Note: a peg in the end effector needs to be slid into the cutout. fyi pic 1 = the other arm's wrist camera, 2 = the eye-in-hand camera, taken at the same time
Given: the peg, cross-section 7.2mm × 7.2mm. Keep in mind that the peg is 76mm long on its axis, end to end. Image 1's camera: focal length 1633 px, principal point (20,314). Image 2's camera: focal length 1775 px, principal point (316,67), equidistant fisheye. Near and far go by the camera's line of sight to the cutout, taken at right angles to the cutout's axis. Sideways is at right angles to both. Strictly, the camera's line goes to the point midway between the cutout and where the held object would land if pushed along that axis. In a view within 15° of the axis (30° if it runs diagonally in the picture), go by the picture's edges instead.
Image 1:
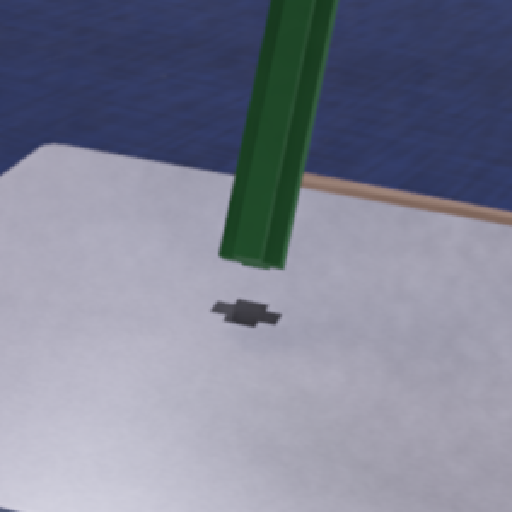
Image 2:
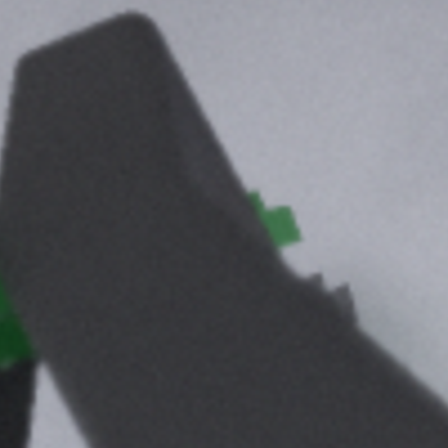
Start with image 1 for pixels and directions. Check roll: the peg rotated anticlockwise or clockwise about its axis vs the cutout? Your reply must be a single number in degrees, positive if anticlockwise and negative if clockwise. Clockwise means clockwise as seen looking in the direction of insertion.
-1

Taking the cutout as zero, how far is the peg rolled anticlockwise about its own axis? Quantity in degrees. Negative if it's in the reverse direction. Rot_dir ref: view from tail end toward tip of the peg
-1

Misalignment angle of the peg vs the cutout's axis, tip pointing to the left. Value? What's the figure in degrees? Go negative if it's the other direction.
3

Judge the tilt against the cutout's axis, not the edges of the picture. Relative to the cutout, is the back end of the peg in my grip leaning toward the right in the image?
Yes

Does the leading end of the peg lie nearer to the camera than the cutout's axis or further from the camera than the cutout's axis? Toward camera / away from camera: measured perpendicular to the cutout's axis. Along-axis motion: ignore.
Nearer

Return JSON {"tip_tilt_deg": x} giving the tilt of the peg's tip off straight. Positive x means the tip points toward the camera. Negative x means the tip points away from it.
{"tip_tilt_deg": 28}

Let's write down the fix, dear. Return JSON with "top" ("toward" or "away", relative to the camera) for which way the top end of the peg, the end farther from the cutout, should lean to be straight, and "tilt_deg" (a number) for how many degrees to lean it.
{"top": "toward", "tilt_deg": 28}
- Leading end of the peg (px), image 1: (251,262)
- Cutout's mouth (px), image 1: (246,312)
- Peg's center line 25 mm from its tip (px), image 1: (294,51)
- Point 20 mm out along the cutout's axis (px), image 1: (269,150)
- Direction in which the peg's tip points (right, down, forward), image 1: [-0.21, 0.97, -0.08]
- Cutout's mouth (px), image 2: (310,319)
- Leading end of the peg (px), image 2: (256,238)
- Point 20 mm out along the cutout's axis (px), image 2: (216,225)
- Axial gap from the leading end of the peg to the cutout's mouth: 8.0 mm
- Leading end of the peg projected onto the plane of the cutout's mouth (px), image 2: (292,274)
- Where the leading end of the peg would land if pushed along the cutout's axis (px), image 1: (242,327)
